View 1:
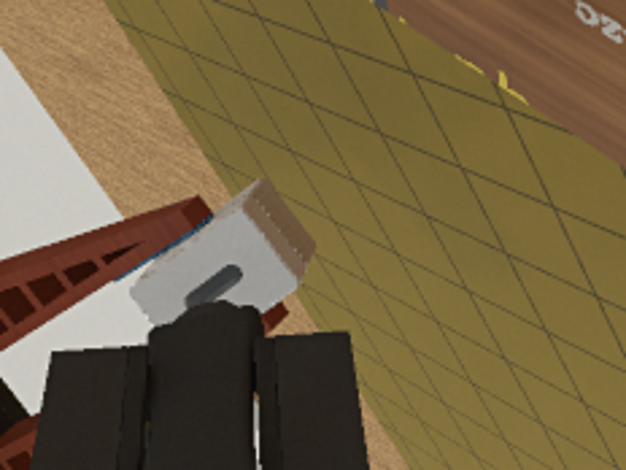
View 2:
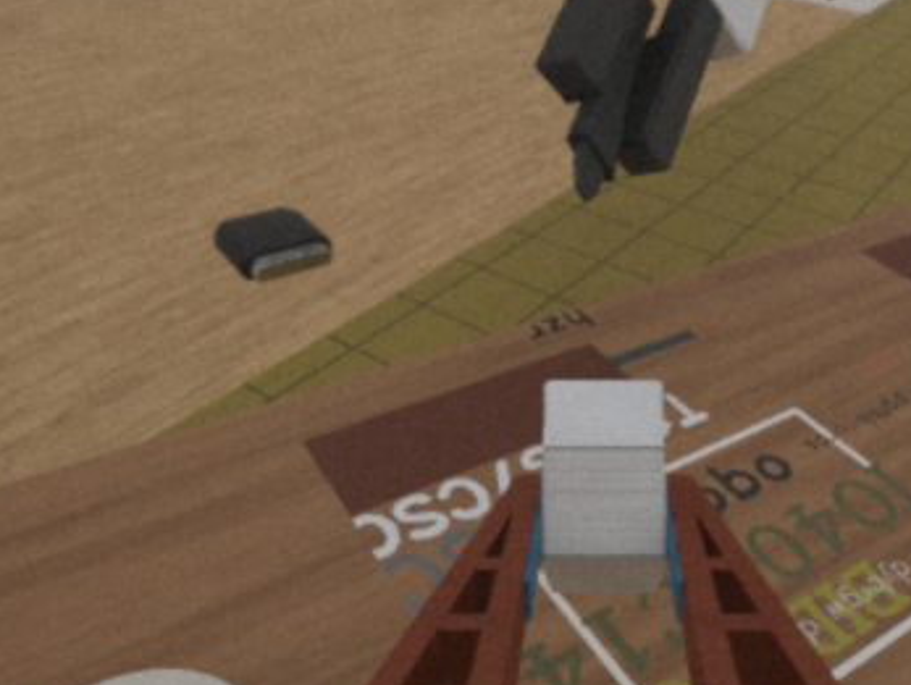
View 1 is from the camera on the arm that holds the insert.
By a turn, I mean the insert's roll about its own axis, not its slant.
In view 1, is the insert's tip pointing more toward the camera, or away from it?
away

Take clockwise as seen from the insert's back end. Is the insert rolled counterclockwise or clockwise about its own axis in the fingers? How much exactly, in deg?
10.1° counterclockwise

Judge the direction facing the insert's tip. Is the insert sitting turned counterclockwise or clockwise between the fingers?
clockwise
